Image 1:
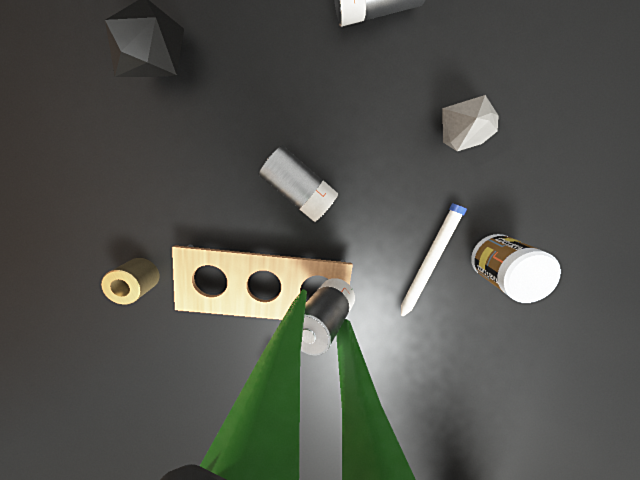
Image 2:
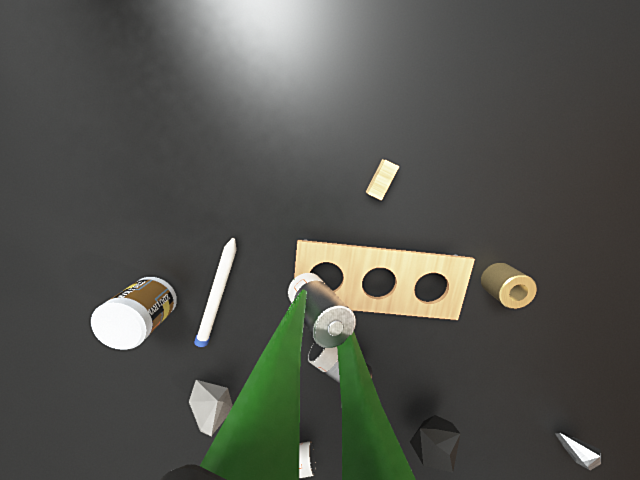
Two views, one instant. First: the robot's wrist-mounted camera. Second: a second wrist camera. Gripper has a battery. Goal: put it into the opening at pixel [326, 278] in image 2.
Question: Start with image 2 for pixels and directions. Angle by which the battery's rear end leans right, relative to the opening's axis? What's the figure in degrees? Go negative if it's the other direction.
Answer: 22
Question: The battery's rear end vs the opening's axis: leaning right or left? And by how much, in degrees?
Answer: right, 22 degrees
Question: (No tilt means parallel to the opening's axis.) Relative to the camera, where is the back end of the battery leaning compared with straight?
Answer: Toward the camera
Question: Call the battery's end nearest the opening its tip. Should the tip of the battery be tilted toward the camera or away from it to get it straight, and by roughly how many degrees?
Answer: Toward the camera, 2°
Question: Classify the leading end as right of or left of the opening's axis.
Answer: left
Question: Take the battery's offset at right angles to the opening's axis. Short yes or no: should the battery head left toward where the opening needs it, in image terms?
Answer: No
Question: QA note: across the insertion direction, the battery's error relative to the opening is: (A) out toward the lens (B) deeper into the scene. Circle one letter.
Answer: B
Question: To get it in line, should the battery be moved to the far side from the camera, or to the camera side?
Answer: To the camera side, 4.0 mm.
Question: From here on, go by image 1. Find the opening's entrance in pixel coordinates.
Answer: (317, 291)
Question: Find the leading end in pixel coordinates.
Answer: (337, 294)
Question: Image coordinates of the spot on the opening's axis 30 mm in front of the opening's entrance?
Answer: (316, 312)
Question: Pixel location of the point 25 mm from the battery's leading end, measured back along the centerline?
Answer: (324, 312)
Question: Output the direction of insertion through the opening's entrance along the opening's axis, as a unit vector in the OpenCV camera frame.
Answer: [-0.01, -0.28, 0.96]
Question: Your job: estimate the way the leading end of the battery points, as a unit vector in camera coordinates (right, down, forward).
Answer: [0.36, -0.27, 0.89]
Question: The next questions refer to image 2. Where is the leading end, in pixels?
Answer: (305, 289)
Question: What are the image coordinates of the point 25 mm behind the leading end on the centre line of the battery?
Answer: (318, 306)
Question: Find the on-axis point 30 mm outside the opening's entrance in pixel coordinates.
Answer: (326, 298)
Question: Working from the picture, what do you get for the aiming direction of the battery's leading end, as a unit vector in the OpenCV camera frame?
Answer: [-0.38, -0.25, 0.89]
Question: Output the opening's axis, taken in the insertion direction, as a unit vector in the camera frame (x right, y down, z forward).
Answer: [-0.01, -0.28, 0.96]
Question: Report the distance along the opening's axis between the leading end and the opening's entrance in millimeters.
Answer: 11.7 mm
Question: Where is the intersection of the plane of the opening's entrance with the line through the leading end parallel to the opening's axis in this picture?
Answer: (306, 282)
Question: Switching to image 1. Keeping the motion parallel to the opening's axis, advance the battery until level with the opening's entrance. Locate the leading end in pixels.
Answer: (336, 287)
